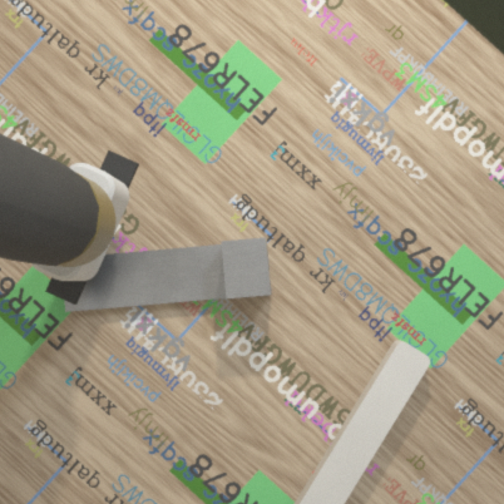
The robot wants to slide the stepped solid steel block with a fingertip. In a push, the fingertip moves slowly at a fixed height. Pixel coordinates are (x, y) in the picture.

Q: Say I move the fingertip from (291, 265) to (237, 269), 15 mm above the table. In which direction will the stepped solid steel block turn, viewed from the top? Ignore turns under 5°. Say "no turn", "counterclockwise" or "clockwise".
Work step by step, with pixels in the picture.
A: In the picture, it goes mostly left.
The center of mass is at (200, 273).
The push's line passes through the center of mass.
Pushing left, through the center of mass, slides it with almost no turn.
Answer: no turn
